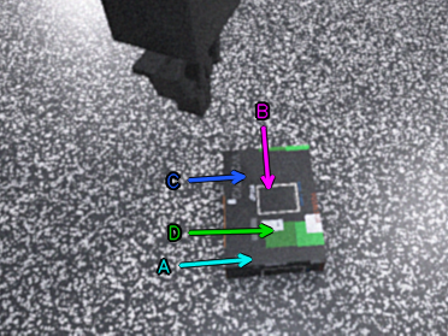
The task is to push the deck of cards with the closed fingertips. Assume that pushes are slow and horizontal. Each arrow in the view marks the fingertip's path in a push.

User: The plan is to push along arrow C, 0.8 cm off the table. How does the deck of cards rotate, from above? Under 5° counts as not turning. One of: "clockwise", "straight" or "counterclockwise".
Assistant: clockwise
